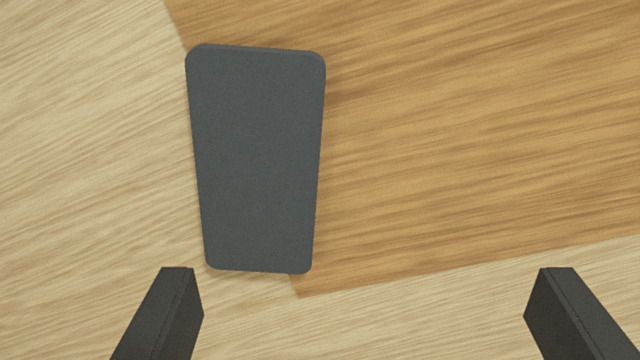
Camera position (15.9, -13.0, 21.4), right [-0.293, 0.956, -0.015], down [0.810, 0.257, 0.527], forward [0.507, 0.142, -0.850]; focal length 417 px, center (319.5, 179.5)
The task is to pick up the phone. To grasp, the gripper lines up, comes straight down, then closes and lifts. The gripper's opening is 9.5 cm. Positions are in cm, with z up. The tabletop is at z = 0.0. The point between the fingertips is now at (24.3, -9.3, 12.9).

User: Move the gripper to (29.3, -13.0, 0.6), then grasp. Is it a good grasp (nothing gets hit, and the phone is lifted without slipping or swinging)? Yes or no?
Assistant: Yes
